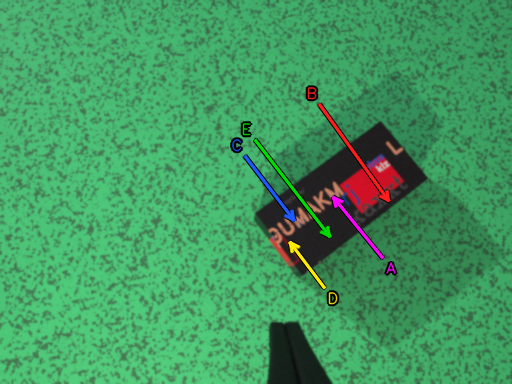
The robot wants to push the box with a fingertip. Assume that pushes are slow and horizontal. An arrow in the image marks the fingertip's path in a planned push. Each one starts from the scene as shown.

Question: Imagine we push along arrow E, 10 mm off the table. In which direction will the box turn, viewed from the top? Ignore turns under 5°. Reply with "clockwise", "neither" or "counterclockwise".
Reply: counterclockwise

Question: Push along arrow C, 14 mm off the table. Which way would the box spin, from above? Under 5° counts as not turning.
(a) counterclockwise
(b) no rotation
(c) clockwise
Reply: a
